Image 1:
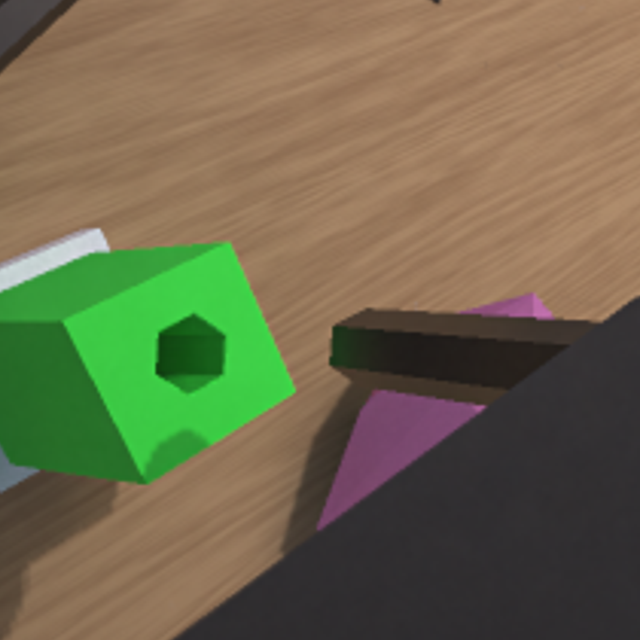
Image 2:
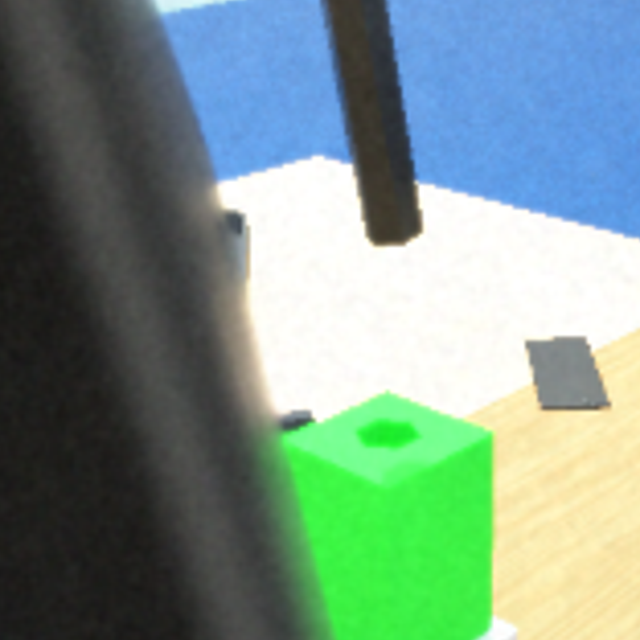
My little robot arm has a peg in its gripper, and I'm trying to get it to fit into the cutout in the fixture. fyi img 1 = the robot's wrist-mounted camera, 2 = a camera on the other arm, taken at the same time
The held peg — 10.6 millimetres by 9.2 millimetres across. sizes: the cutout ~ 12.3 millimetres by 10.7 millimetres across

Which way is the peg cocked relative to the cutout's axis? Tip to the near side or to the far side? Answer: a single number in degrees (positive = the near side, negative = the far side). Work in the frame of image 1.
-9
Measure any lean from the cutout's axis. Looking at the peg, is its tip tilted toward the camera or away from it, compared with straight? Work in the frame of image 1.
away
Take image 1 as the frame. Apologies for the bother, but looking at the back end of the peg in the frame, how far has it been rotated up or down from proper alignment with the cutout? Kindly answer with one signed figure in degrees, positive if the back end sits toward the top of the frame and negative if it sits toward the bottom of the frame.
-3°
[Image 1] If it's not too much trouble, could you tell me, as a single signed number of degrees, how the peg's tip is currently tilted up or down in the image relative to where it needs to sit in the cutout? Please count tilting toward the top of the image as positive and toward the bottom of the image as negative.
+3°
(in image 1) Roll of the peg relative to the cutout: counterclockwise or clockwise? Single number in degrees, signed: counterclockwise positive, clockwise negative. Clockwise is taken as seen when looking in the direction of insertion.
0
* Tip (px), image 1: [362, 347]
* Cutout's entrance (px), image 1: [192, 354]
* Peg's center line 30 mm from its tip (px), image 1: [490, 360]
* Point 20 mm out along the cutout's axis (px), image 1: [270, 356]
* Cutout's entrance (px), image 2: [387, 433]
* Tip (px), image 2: [395, 235]
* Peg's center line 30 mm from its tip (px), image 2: [364, 63]
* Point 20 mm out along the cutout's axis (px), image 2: [384, 331]
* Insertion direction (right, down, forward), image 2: [0.07, 0.90, 0.44]
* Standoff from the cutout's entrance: 0.0368 m
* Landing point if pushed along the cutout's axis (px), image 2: [399, 427]
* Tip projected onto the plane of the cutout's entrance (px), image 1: [209, 345]
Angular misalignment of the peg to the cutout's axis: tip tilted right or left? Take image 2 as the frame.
Right
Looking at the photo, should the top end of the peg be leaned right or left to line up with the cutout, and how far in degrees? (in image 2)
Right, 8°
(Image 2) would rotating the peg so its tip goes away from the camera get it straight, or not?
no
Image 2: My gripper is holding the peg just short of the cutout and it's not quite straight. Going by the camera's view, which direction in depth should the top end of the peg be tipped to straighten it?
Away from the camera
